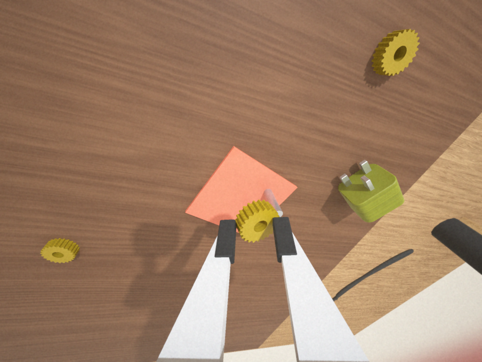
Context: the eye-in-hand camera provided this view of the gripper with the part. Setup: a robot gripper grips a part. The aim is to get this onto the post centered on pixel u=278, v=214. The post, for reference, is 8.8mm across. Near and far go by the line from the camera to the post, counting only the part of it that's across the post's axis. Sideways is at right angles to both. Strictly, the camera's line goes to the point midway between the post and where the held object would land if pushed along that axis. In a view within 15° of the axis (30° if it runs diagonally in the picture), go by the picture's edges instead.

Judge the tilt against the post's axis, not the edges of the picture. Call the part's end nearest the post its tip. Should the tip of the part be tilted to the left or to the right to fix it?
The tip should be tilted to the right.

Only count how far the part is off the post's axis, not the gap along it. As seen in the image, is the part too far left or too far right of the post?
Too far left

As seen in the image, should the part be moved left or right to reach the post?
Right

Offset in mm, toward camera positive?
36.9 mm

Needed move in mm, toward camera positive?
-36.9 mm

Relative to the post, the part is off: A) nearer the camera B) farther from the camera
A
